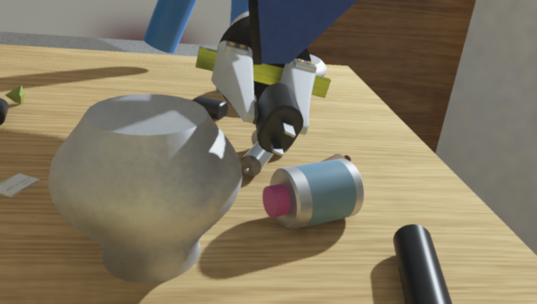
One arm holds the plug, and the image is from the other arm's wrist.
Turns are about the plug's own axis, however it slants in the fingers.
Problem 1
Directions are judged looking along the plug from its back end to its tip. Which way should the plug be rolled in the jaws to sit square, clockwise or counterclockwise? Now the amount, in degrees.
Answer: 14° clockwise
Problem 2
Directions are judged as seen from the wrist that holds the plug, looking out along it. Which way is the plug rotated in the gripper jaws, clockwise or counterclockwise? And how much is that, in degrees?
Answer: 14° counterclockwise
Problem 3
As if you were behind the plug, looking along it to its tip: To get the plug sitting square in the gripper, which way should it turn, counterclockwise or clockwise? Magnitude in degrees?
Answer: 14° clockwise
